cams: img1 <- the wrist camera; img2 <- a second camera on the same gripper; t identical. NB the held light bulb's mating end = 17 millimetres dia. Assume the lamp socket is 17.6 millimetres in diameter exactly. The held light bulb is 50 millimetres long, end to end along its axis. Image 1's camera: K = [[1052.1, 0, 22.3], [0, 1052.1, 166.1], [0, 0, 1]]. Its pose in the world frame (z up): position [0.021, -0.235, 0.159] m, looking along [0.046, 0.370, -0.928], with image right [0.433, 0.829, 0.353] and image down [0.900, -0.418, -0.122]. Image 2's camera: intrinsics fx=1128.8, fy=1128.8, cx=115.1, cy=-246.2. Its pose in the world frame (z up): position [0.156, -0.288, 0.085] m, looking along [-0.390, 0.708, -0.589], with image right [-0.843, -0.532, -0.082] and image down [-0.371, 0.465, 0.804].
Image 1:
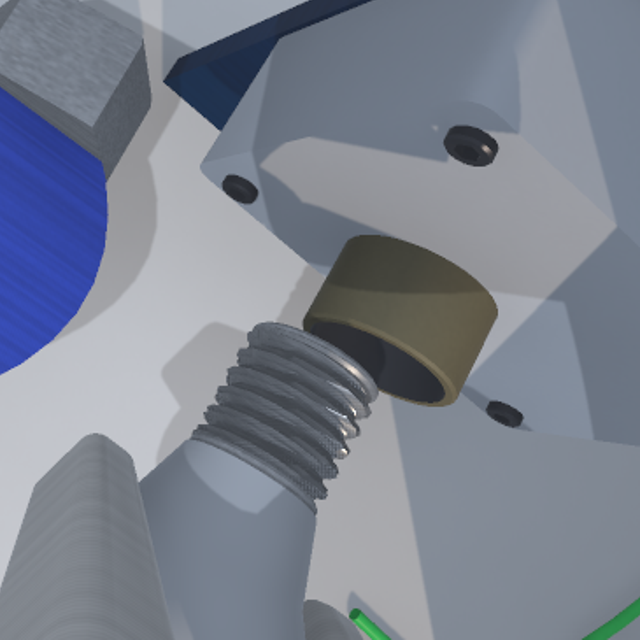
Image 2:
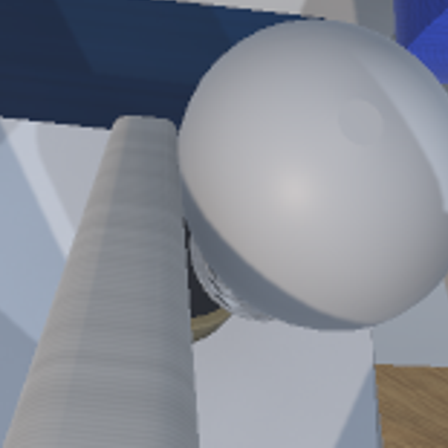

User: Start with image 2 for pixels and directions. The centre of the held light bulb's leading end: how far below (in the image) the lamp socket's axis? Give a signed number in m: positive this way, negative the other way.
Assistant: +0.0017
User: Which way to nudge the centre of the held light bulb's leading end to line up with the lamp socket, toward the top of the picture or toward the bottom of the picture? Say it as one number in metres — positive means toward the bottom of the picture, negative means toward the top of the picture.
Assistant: -0.0017
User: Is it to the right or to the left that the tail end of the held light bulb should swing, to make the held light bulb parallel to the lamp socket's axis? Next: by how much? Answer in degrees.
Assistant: 0°
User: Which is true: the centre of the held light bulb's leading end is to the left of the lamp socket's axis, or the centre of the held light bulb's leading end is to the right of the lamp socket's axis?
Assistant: Right
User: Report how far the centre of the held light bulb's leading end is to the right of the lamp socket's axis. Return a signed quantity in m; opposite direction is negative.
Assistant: +0.0081
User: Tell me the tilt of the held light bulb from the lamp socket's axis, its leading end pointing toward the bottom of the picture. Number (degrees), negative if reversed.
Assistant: 0
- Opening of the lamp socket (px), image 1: [375, 362]
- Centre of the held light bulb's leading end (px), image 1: [315, 358]
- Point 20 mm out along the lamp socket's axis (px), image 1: [301, 502]
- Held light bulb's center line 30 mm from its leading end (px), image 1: [193, 582]
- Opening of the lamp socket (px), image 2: [183, 243]
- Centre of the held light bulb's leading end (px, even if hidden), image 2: [253, 249]
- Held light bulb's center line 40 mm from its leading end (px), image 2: [333, 155]
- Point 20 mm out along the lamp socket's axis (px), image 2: [208, 202]
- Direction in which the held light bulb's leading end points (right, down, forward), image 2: [-0.09, 0.58, 0.81]
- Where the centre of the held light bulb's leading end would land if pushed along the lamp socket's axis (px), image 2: [245, 258]
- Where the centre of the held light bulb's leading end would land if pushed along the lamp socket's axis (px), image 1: [334, 324]
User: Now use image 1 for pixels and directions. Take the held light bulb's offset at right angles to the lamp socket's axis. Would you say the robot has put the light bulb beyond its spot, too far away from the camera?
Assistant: No
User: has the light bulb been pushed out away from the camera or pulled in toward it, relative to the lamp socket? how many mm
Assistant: pulled in toward the camera, 5.3 mm
